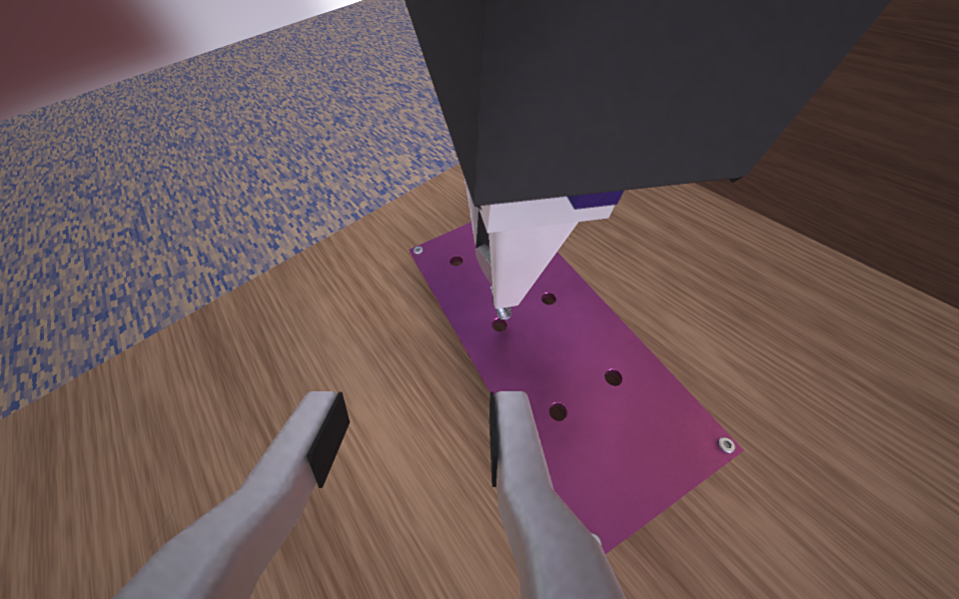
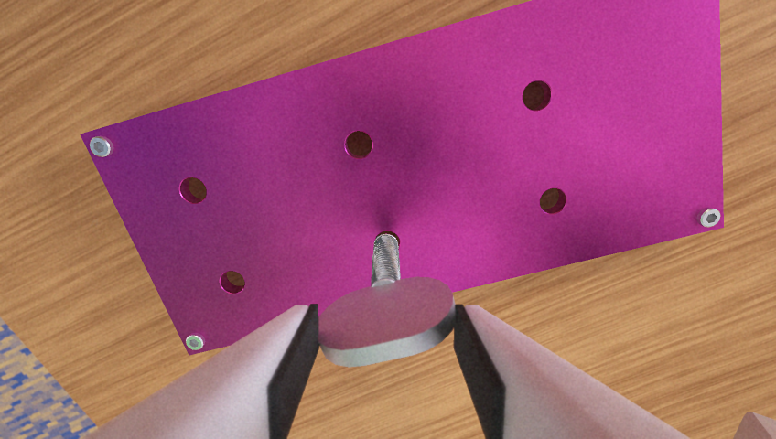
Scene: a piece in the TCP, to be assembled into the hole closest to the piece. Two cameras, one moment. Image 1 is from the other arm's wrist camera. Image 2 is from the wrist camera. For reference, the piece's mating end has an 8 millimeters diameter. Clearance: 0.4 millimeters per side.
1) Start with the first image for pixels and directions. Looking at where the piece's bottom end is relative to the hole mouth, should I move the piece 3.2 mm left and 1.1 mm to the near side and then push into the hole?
Not yet. Swing the piece's rear end 4.9° right, pivoting on its leading end. Then make that move, and push it straight in.
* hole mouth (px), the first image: (499, 324)
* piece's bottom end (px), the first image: (504, 313)
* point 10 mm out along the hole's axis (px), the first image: (498, 315)
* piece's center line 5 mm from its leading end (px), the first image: (503, 309)
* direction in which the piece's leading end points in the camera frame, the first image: [0.17, 0.52, 0.84]
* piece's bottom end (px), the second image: (385, 244)
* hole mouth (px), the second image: (387, 243)
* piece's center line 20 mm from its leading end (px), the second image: (385, 276)
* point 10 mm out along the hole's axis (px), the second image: (387, 254)
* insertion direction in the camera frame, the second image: [0.00, -0.29, 0.96]
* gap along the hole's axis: 10.1 mm
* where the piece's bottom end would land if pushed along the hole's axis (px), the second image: (386, 234)
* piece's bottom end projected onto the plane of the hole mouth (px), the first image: (504, 322)
